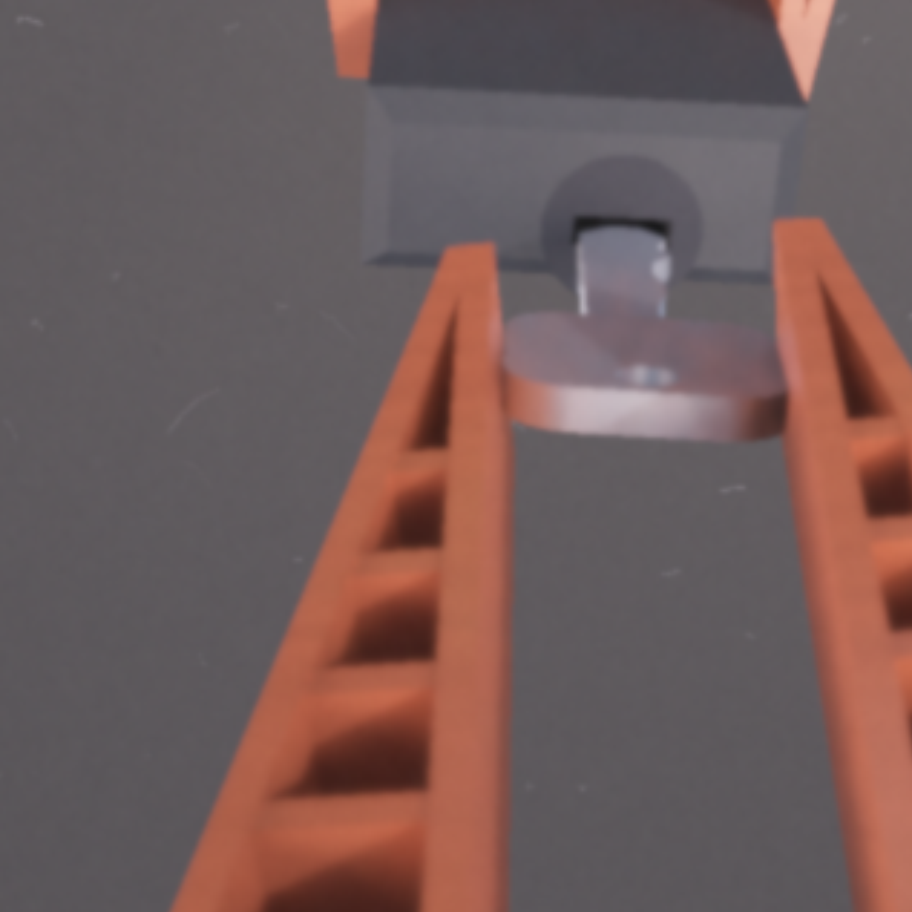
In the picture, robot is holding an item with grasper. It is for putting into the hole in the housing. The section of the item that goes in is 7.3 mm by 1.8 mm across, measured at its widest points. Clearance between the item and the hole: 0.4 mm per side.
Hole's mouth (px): [621, 232]
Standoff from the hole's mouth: 1.7 mm
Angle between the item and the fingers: 15°
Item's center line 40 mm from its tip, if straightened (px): [658, 477]
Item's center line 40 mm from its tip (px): [643, 378]
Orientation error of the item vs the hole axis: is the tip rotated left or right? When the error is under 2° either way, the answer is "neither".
neither
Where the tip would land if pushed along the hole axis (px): [622, 230]
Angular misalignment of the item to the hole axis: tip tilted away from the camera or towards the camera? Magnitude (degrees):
Away, 10°
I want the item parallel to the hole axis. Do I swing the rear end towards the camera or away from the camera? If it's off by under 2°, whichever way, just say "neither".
Away
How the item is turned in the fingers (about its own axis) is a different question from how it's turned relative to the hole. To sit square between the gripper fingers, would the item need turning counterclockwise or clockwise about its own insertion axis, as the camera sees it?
Counterclockwise
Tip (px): [623, 239]
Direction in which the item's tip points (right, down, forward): [0.04, -0.34, 0.94]
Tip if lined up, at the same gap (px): [623, 240]
